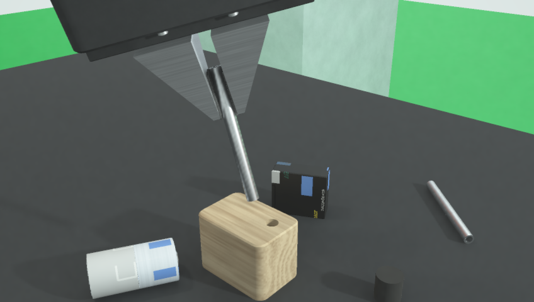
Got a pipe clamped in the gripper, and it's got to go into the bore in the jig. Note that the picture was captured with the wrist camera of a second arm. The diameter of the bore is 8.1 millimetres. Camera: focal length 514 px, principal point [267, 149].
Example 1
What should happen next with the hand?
Swing the pipe's top 14.3° right and 11.1° to the near side, pivoting on its tip. Shift the pipe 10.6 mm right and 9.1 mm to the far side. Then push it straight in.
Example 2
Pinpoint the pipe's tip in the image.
[253, 199]
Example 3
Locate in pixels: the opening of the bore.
[271, 222]
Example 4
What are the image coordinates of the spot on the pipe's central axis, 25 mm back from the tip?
[241, 156]
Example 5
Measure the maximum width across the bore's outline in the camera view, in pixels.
14
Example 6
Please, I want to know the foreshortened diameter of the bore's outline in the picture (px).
8
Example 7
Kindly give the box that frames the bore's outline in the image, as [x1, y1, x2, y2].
[264, 218, 278, 226]
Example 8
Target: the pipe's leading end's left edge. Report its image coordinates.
[246, 200]
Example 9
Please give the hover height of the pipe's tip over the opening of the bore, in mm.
21.8
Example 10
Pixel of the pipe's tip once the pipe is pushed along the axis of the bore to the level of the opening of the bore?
[253, 231]
